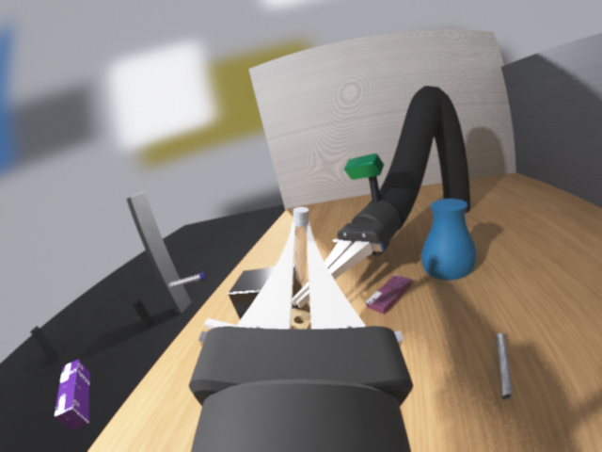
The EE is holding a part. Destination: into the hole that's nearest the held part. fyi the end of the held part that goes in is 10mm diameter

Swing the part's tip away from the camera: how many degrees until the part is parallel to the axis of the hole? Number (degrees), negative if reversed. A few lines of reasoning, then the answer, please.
If it were straight, the part would be seen about 52° from end-on
It's seen about 52° from end-on
Its tail end leans 52 - 52 = 0°
=> 0
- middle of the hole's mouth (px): [299, 319]
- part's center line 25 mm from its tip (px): [300, 261]
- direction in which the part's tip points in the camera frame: [0.00, 0.91, 0.41]
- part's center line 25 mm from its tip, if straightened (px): [300, 261]
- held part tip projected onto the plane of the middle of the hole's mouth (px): [302, 319]
